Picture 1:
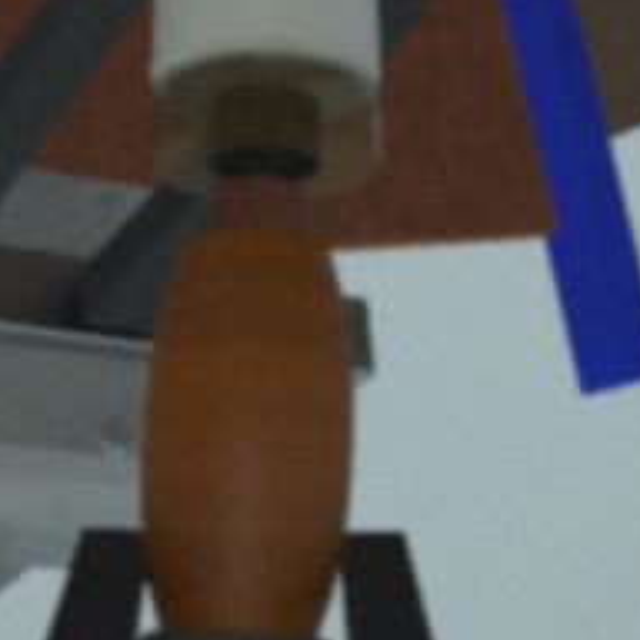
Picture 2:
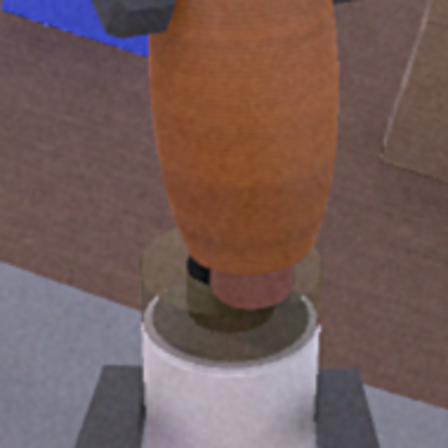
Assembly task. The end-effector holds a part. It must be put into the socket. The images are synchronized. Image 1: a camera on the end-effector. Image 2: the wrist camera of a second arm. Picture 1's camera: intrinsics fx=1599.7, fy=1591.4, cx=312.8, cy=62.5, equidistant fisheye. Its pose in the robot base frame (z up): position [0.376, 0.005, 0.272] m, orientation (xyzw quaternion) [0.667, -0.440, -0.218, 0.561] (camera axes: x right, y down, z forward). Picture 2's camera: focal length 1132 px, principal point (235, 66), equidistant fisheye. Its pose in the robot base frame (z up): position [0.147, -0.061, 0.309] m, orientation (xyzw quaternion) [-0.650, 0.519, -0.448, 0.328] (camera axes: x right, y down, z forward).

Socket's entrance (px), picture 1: (264, 166)
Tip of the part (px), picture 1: (261, 192)
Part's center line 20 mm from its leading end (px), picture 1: (250, 399)
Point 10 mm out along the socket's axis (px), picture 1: (263, 271)
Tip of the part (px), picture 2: (252, 287)
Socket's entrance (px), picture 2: (230, 264)
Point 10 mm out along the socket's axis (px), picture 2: (231, 187)
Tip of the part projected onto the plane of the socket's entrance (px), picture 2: (252, 290)
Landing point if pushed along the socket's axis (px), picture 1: (261, 187)

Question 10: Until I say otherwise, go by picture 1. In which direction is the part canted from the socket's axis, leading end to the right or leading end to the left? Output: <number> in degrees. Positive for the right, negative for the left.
2.3

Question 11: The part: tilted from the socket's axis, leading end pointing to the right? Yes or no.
Yes

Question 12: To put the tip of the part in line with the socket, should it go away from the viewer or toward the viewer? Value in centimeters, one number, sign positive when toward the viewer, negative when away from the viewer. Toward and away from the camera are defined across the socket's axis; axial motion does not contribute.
0.6

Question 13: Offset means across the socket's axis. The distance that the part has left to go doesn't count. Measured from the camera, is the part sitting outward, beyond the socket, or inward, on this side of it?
Outward

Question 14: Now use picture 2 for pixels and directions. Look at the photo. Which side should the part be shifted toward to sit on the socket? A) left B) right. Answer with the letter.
A

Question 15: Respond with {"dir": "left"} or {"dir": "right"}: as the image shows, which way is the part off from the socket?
{"dir": "right"}
